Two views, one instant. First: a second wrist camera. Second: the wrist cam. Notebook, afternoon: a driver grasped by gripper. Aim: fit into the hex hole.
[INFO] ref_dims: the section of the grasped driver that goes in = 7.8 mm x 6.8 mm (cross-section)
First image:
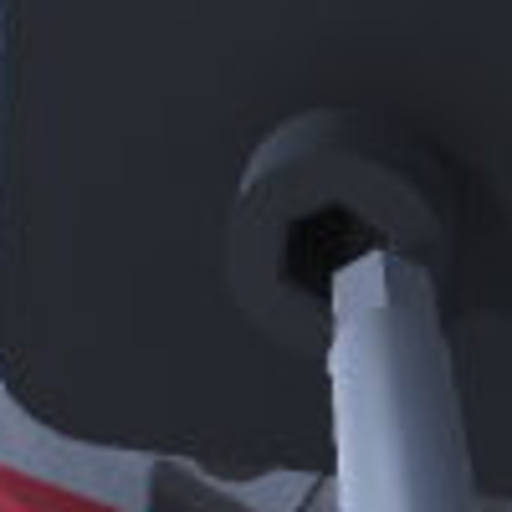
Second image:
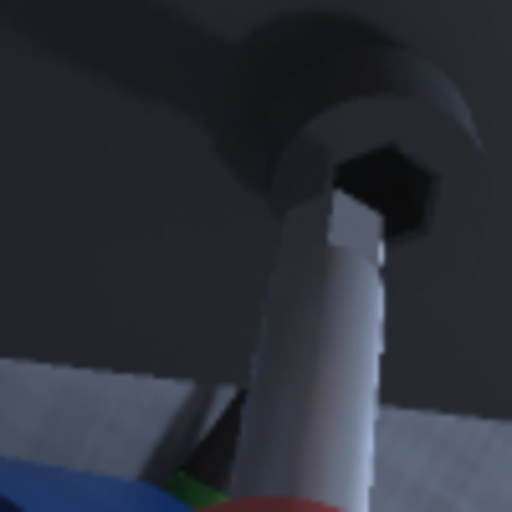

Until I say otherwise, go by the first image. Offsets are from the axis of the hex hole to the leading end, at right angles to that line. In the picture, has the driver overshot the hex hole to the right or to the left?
It has overshot to the right.
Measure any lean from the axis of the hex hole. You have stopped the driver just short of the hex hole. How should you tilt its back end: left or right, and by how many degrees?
Left, 8°
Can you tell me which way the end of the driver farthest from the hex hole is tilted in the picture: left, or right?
Right
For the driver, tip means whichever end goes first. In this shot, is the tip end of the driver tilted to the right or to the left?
It's tilted to the left.
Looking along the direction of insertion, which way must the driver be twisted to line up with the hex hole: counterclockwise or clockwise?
clockwise
